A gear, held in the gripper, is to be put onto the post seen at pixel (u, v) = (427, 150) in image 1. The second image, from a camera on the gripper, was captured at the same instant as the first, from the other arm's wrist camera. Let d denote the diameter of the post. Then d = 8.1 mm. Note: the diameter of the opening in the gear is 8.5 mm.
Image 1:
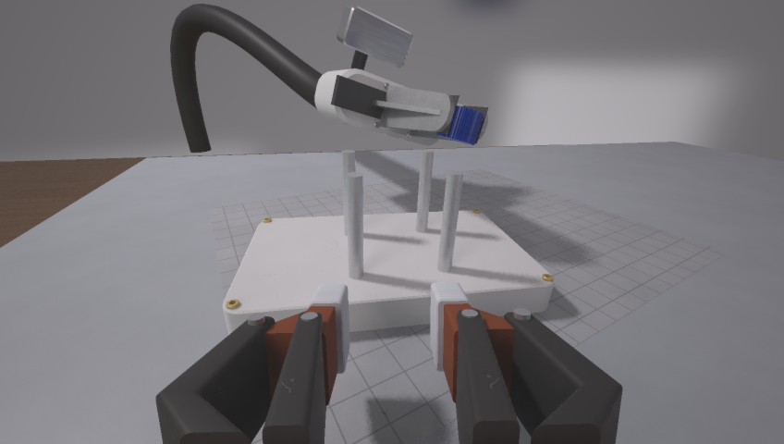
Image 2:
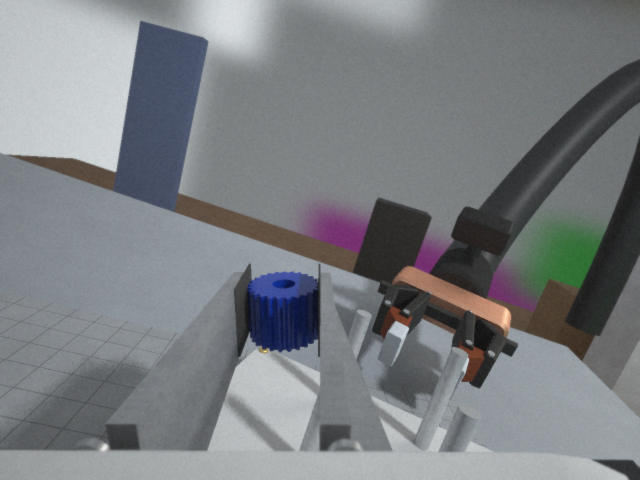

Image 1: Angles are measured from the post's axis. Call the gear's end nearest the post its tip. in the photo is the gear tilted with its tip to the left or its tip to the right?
left
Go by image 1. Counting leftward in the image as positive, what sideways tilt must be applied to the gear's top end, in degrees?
11°
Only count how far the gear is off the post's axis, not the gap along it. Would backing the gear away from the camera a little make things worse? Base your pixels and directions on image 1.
Yes
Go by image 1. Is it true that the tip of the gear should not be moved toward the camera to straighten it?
Yes
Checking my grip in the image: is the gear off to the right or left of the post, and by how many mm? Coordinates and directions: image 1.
Right, 17.2 mm
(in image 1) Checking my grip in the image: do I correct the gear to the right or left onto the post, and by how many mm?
Left, 17.2 mm
